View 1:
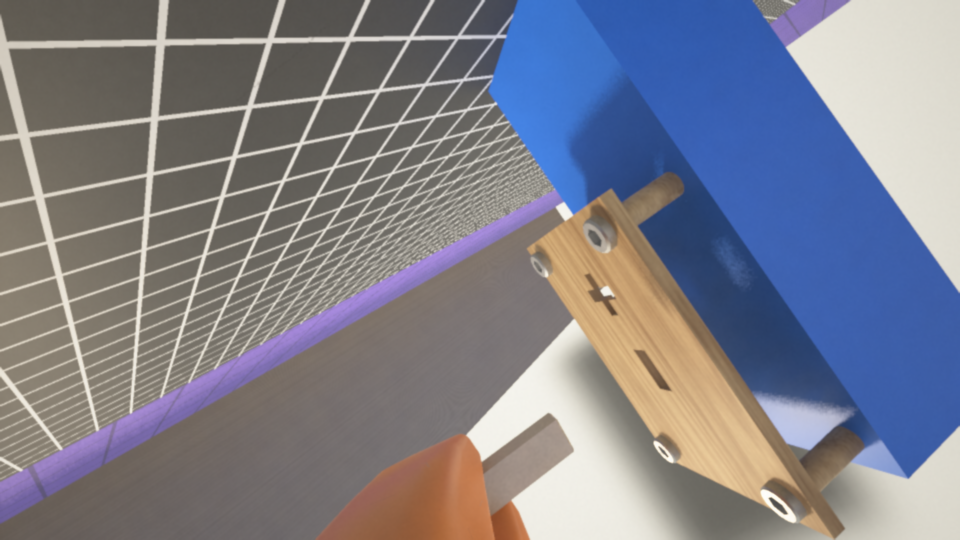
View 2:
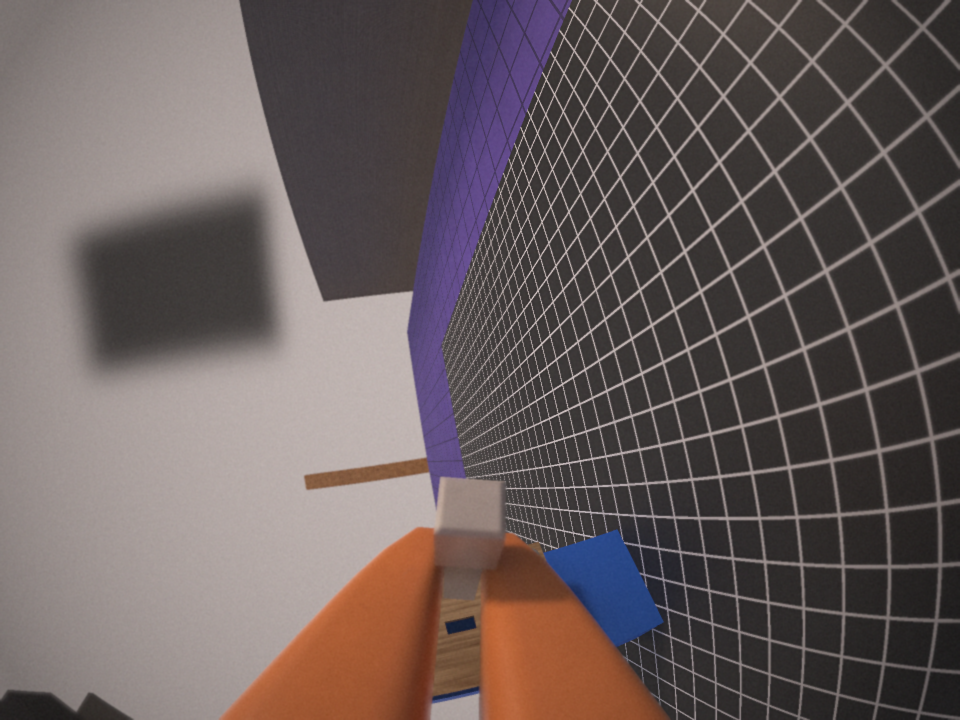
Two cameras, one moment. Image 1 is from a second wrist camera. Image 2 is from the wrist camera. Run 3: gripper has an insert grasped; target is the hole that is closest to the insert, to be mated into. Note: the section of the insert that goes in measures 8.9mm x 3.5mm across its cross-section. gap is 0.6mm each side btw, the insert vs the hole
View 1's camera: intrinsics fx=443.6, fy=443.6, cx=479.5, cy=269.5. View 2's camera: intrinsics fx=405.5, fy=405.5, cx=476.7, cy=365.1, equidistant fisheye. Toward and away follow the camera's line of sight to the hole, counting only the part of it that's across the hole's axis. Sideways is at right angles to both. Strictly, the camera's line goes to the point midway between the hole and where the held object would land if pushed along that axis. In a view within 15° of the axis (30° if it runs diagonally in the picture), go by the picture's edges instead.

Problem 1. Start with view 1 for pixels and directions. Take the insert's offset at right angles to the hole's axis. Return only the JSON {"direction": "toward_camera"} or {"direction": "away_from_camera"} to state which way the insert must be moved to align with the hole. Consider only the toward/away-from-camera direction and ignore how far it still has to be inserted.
{"direction": "toward_camera"}
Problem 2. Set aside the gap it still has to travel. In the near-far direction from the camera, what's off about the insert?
It's too far from the camera.
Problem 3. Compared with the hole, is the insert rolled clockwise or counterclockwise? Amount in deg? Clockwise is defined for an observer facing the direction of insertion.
18° clockwise
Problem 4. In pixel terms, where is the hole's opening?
[652, 370]
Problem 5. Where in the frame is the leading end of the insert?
[562, 430]
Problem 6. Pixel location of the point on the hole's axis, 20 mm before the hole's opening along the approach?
[579, 428]
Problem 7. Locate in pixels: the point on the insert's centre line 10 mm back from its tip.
[524, 459]
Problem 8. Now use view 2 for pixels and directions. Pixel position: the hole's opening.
[461, 625]
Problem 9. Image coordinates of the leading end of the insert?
[459, 594]
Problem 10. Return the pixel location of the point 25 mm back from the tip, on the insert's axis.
[463, 563]
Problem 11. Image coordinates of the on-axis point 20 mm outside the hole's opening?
[463, 610]
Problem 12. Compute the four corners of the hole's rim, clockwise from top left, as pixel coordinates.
[444, 621], [473, 615], [477, 627], [447, 634]
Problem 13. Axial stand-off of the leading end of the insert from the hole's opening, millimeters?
22.4 mm
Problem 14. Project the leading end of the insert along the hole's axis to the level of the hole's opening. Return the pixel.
[457, 612]
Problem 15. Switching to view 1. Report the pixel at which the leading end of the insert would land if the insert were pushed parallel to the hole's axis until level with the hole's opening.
[641, 368]
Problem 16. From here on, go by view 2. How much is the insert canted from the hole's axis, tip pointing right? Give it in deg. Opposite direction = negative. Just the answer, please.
-1
